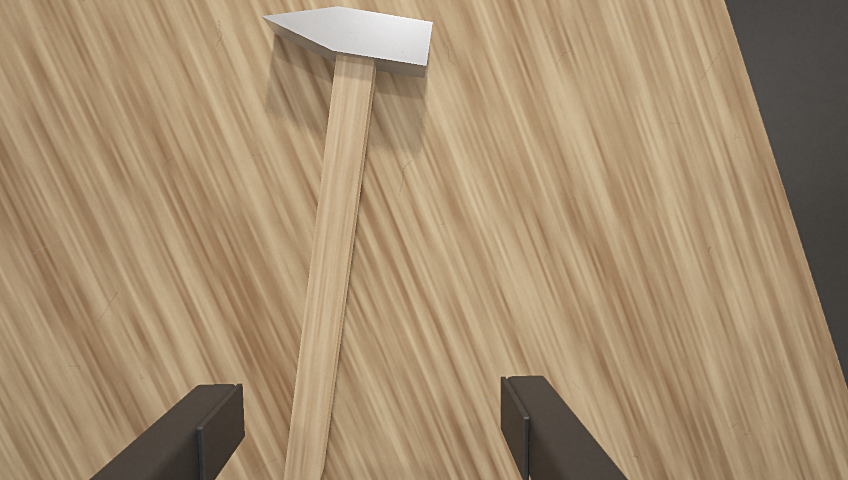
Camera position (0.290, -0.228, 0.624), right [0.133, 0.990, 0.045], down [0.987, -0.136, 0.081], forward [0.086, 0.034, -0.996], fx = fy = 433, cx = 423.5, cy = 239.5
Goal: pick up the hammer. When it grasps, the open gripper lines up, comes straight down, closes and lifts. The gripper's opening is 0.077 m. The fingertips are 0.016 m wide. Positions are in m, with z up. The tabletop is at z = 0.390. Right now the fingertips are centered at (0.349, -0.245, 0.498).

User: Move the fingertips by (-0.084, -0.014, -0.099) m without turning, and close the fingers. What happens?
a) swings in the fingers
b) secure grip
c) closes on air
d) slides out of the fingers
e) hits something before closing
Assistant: b
